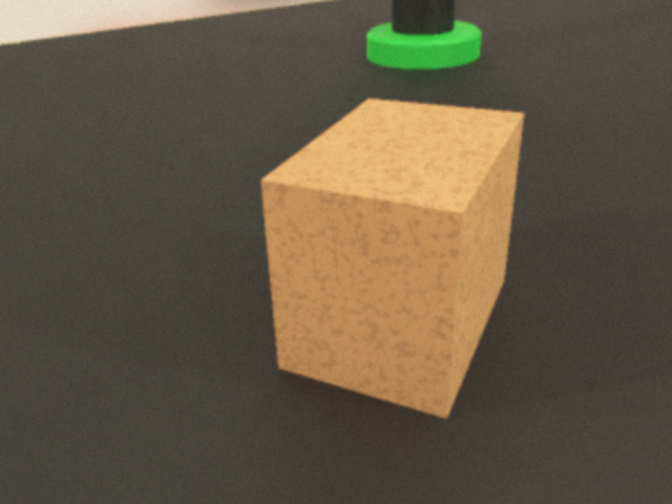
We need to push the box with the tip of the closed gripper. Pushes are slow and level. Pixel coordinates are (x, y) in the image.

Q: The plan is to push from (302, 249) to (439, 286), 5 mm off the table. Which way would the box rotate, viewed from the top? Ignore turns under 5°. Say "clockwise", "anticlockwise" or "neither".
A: clockwise

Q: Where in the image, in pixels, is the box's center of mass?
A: (402, 238)

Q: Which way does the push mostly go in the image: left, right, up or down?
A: right
